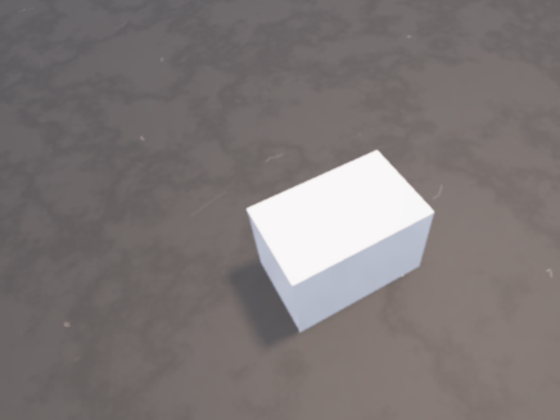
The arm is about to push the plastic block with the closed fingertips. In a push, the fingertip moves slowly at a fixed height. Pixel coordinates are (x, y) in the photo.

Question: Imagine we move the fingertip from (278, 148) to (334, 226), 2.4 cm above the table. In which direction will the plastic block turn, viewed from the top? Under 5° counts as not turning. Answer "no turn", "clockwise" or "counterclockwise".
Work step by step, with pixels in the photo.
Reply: In the photo, it goes mostly down.
The center of mass is at (339, 239). Projected to the push's height, it's at (339, 232).
The push's line passes through the center of mass.
Pushing down, through the center of mass, slides it with almost no turn.
Answer: no turn
